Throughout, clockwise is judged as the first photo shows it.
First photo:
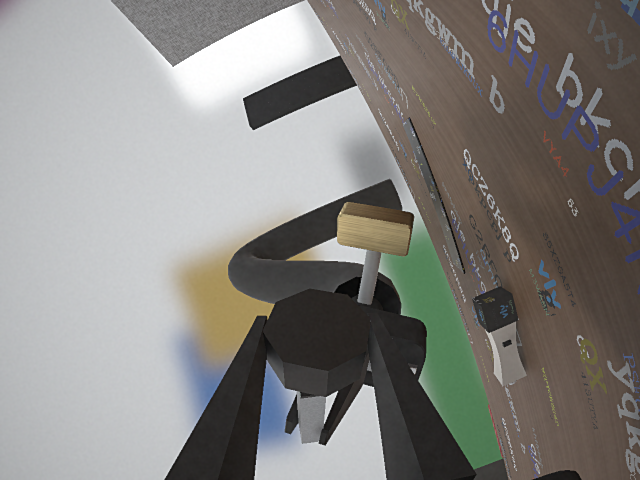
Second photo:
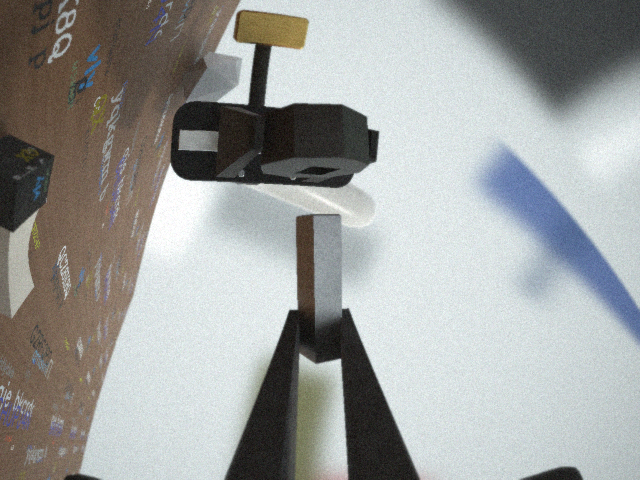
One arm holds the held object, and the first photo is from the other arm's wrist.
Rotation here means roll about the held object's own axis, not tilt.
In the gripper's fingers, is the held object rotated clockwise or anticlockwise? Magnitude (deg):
28.8 degrees anticlockwise

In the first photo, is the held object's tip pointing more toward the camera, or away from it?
toward
